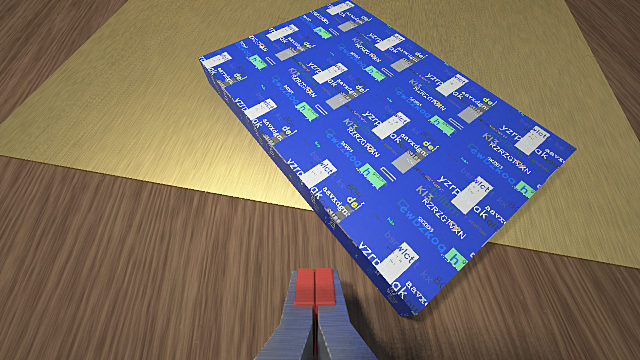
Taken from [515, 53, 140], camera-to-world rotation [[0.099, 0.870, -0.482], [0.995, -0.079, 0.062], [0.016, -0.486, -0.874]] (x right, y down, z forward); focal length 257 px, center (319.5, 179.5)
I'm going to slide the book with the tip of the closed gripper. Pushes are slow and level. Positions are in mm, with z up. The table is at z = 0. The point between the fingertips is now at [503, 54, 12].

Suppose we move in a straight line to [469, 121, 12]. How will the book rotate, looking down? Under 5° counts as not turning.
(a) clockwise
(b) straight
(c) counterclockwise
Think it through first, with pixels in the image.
The push goes from [315, 292] to [434, 212].
In the image, it goes mostly right.
The center of mass is at [365, 111].
The push's line passes below the center of mass.
Pushing right, below the center of mass, turns it counterclockwise.
Answer: c
